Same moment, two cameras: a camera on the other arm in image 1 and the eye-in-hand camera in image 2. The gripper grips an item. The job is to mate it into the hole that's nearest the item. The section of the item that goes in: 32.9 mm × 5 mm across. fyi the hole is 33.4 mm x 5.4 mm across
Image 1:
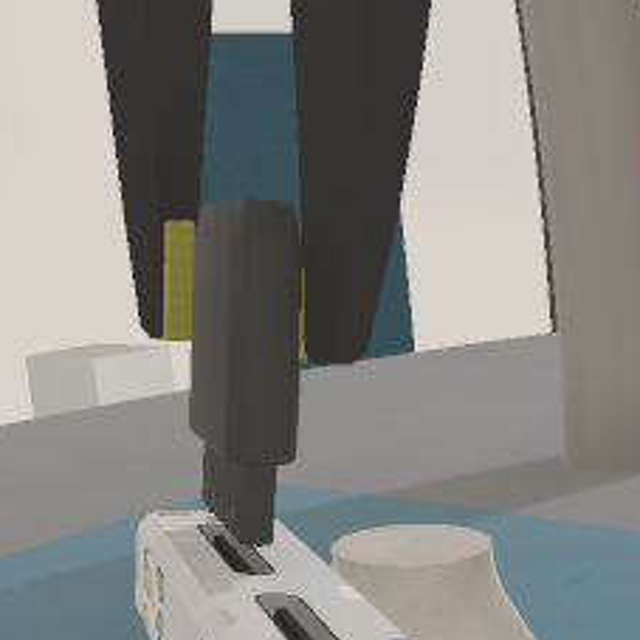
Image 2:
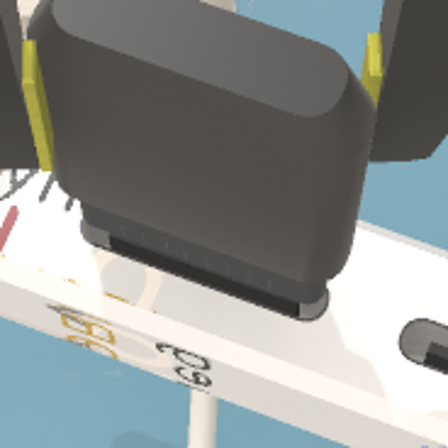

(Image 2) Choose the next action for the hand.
It's lined up and straight, so guide it straight in.
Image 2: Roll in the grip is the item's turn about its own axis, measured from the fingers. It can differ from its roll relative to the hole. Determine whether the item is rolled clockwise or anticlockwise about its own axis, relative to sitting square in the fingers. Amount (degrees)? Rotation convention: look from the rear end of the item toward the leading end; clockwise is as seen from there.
23° clockwise
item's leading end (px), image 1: [234, 521]
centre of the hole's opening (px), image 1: [233, 547]
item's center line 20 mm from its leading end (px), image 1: [240, 386]
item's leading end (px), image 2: [203, 248]
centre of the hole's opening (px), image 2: [203, 261]
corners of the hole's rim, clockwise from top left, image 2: [94, 201], [330, 286], [315, 323], [78, 237]
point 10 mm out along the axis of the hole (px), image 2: [202, 226]
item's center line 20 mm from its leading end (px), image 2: [201, 171]
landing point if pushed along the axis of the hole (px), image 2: [204, 261]
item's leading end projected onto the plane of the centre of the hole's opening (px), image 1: [233, 547]
